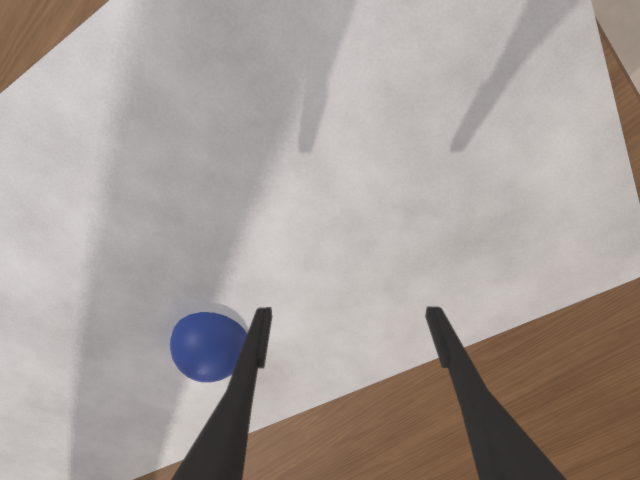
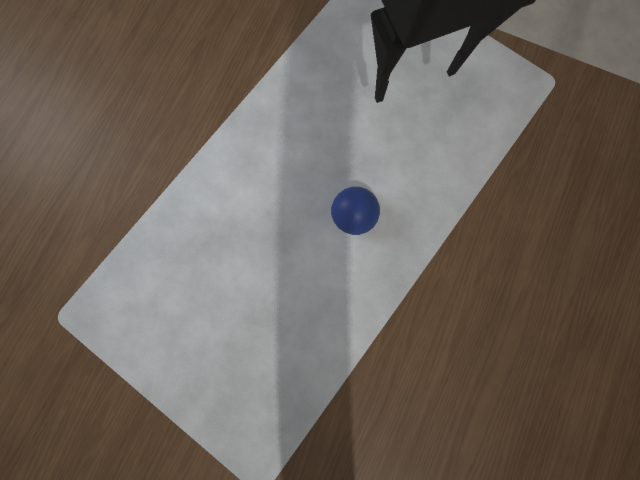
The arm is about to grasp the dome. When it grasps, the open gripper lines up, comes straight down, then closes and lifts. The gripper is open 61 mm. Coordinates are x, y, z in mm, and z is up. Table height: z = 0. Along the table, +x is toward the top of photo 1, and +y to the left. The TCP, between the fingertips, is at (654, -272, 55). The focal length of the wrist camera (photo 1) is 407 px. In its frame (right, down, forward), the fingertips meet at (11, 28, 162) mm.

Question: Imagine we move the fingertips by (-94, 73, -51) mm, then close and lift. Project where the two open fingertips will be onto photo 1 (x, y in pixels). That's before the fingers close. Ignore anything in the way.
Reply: (173, 373) and (270, 373)

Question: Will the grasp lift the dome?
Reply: No.

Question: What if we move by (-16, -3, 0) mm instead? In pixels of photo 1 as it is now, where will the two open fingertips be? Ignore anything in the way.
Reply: (280, 340) and (426, 339)

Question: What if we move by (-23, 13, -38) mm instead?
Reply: (257, 297) and (377, 296)
